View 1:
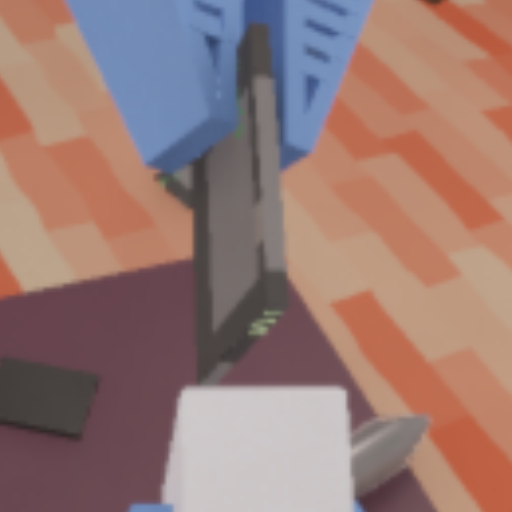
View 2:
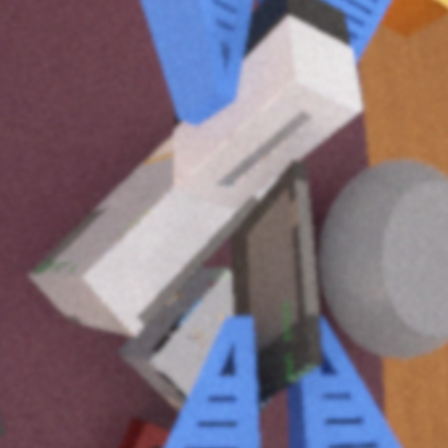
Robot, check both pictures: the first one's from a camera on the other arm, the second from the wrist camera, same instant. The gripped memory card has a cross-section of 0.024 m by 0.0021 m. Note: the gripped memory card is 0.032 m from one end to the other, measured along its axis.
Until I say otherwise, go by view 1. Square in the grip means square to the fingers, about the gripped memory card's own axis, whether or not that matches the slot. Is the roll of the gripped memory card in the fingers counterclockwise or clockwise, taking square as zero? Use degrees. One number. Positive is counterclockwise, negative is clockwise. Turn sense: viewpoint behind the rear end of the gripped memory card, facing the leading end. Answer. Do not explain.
-20.0
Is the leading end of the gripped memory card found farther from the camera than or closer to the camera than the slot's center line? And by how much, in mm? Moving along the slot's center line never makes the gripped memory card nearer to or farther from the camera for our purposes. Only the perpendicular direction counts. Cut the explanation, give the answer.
closer, 0.1 mm
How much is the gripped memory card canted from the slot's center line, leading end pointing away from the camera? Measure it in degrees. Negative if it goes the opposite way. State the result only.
0.0
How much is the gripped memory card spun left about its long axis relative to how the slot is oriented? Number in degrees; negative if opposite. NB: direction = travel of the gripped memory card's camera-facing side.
-11.7
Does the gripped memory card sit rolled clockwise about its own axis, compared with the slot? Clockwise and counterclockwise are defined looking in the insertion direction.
no
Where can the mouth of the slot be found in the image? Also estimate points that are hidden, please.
[241, 442]
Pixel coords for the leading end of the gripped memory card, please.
[238, 351]
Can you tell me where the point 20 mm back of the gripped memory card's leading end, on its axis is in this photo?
[231, 176]
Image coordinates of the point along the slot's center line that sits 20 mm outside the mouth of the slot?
[234, 256]
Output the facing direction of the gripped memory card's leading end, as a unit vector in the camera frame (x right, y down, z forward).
[0.00, 0.94, -0.33]
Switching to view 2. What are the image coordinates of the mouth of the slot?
[262, 152]
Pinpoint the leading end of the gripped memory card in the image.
[265, 200]
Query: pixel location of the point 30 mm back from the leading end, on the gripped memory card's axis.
[275, 378]
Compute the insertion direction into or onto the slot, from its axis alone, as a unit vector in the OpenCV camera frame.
[-0.01, -0.85, 0.53]
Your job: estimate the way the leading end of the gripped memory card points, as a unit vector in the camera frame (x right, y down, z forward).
[-0.01, -0.85, 0.53]
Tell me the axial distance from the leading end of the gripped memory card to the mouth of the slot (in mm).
9.5 mm
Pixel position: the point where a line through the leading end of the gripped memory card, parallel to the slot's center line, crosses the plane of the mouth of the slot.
[262, 152]
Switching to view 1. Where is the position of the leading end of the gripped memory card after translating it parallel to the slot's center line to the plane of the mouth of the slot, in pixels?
[242, 442]
